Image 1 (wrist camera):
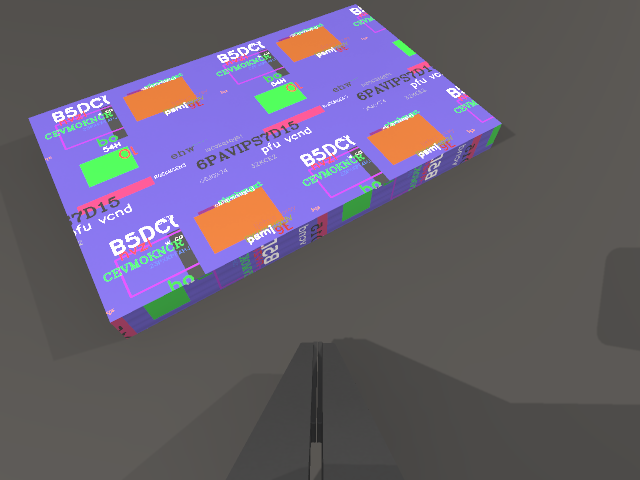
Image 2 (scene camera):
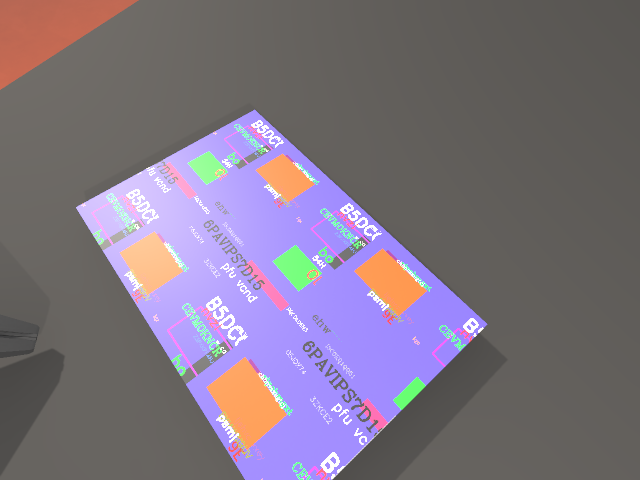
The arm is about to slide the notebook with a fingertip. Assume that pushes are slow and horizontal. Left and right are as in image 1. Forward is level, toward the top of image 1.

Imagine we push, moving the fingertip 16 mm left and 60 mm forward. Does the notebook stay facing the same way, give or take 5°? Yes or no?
Yes
